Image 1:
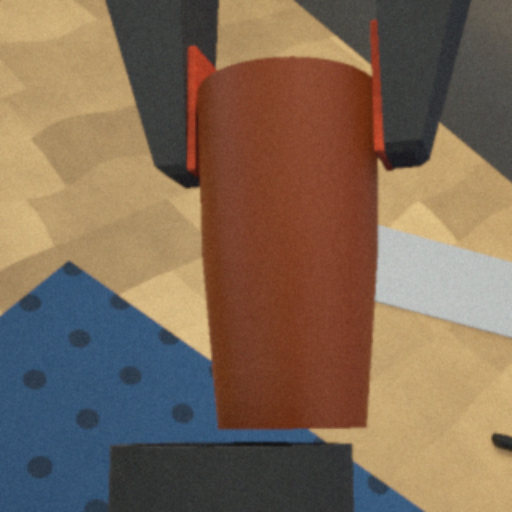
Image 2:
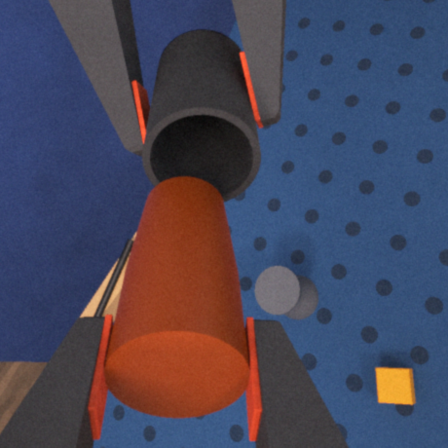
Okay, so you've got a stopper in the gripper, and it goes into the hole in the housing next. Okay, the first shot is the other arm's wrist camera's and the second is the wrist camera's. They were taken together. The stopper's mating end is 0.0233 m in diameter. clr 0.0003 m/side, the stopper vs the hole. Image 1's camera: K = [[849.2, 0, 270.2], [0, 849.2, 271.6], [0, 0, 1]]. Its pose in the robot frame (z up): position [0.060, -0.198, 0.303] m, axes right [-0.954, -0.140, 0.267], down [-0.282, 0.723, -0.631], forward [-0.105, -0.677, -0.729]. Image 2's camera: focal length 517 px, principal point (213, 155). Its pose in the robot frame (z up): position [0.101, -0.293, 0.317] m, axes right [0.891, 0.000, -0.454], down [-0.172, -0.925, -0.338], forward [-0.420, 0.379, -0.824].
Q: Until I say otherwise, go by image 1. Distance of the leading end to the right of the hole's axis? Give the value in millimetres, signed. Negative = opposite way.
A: 7.3

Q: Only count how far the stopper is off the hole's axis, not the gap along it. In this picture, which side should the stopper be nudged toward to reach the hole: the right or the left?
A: It should be nudged toward the left.

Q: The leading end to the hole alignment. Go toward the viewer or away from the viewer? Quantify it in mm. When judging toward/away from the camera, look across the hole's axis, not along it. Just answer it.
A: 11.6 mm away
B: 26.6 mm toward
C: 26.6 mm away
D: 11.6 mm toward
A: D

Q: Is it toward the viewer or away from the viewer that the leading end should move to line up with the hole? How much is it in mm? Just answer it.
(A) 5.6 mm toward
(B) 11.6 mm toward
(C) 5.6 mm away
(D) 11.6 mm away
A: B
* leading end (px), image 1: (292, 428)
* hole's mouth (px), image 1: (232, 444)
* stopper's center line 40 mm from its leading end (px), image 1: (288, 130)
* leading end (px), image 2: (185, 208)
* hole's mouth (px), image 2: (201, 159)
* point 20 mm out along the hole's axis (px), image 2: (201, 216)
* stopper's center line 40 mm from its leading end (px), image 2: (178, 351)
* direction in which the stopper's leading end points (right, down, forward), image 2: [-0.02, -0.55, 0.83]
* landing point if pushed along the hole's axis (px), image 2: (185, 203)
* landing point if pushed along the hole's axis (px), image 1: (292, 442)
